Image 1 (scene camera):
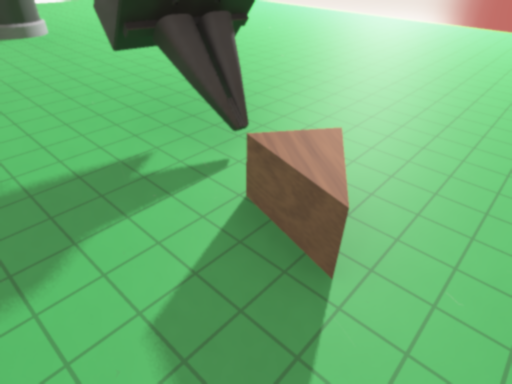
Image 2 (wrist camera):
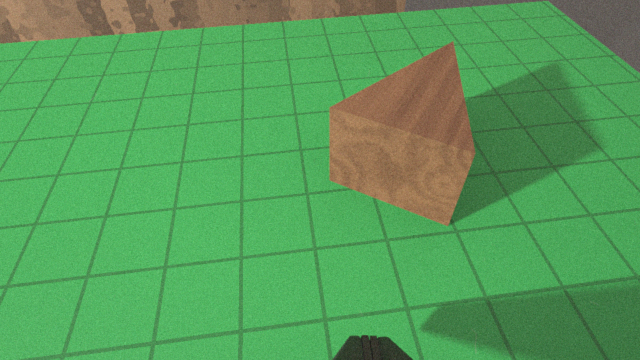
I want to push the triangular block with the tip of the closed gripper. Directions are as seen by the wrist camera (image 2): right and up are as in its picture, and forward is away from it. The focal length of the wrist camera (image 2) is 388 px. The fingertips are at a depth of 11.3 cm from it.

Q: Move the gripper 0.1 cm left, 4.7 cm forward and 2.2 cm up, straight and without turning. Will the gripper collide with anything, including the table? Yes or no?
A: Yes

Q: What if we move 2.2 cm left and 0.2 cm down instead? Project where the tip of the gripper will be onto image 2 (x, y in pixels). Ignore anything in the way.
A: (293, 353)
